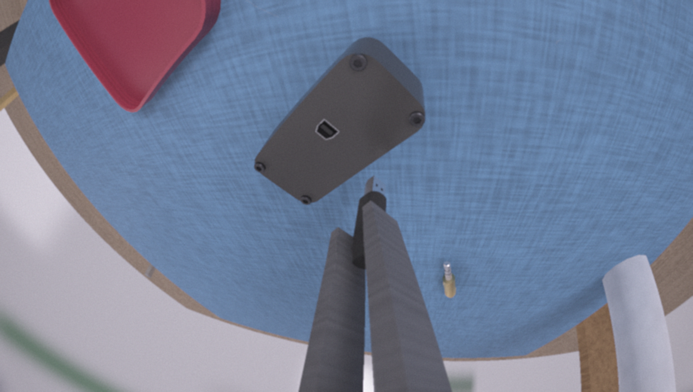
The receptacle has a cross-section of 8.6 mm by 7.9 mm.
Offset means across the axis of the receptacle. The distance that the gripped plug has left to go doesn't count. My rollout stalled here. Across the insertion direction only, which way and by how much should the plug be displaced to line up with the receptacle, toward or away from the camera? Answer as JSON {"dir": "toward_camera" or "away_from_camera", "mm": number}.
{"dir": "toward_camera", "mm": 18}

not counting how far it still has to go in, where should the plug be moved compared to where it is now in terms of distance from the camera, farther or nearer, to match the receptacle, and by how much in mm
nearer, 18 mm

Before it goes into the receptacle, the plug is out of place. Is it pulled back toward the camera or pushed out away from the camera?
Pushed out

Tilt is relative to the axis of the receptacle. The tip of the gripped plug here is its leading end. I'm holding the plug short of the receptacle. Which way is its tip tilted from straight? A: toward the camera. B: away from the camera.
B

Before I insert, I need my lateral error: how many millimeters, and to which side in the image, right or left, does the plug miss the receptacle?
29 mm, right

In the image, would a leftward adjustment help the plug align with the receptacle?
Yes

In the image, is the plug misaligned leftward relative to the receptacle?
No
